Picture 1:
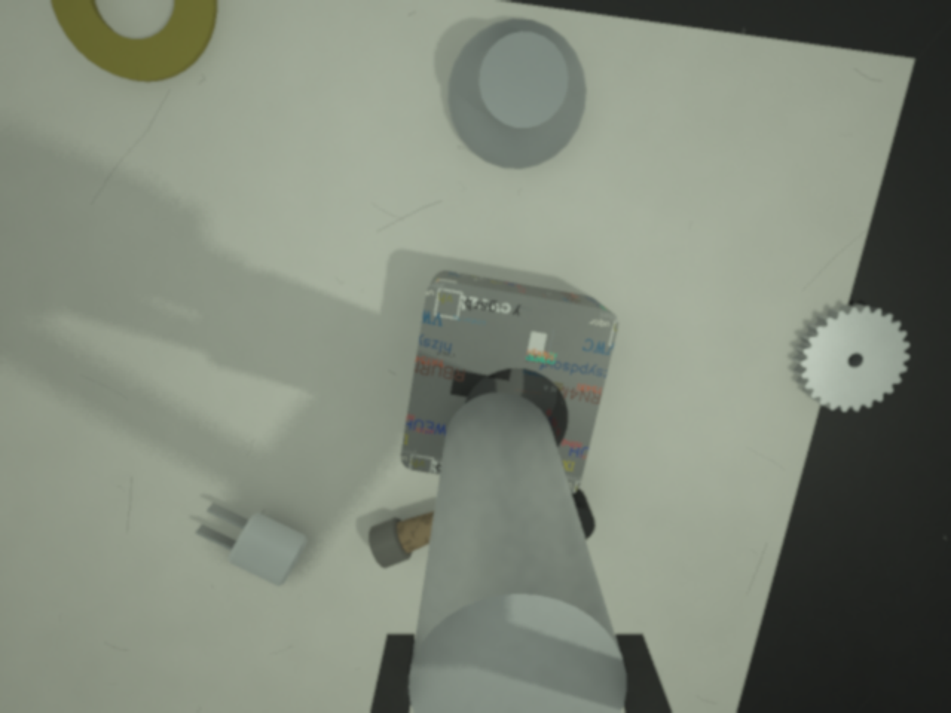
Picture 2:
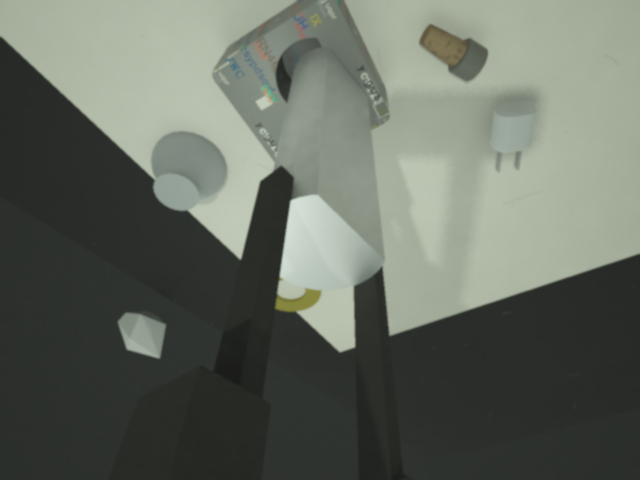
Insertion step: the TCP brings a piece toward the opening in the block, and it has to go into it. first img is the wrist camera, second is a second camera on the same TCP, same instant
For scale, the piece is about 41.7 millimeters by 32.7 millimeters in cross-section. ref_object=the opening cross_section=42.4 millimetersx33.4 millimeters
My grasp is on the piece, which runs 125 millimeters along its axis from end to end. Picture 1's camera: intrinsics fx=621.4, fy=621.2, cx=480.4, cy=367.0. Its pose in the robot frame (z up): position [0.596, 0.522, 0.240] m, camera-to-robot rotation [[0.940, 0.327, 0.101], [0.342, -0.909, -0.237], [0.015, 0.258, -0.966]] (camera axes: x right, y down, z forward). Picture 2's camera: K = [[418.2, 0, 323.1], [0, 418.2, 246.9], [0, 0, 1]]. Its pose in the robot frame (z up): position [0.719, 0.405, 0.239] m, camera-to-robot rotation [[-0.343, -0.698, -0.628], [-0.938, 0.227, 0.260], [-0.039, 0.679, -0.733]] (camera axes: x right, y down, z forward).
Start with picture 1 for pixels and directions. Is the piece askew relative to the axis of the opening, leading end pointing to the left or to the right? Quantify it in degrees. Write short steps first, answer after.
Leading end at x=499, y=444
50 mm back along its center line: x=503, y=505
If it were straight, that would be at x=506, y=505
The difference has a component of 2.3 px to the left
At about 3.25 px/mm, that's 2.3 / 3.25 = 0.7 mm
Its back end leans asin(0.7 / 50) = 1° that way, so its leading end points to the right
So: 1° right
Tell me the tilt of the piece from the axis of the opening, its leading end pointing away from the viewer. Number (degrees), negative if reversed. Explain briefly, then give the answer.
If it were straight, the piece would be seen about 22° from end-on
It's seen about 22° from end-on
Its back end leans 22 - 22 = 0°
So: 0
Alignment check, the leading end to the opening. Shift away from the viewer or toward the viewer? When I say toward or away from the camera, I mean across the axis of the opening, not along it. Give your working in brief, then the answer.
Picture 1: leading end at x=499, y=444, opening at x=515, y=419
Picture 2: leading end at x=330, y=87, opening at x=313, y=78
Let g be the gap along the axis, d the offset away from picture 1's camera, and s the offset to the right in picture 1
s ≈ -7.7 mm
In picture 1 it looks 8.0 mm out along the axis: 0.34 g + 0.94 d + 0.04 s = 8.0
In picture 2 it looks 2.5 mm out along the axis: 0.36 g - 0.79 d - 0.49 s = 2.5
Solving: g = 8.8 mm, d = 5.6 mm
So: toward
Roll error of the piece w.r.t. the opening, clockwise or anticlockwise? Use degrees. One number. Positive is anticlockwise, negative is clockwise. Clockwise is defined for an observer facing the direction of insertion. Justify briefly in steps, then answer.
Across its leading end, its midline runs from x=445, y=444 to x=552, y=444
Matched to the opening, that would run from x=446, y=435 to x=551, y=452
So it's rolled about 10° anticlockwise
So: 10
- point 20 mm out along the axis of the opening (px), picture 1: x=519, y=438
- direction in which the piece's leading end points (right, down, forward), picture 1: [0.00, -0.26, 0.97]
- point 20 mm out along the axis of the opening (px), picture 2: x=311, y=93
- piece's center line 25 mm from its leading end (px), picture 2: x=329, y=107
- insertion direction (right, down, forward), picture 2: [0.04, -0.68, 0.73]
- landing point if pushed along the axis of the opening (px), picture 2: x=331, y=80
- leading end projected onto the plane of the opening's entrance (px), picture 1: x=498, y=435
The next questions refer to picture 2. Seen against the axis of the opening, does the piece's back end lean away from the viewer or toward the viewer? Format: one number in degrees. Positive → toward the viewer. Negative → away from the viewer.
-1
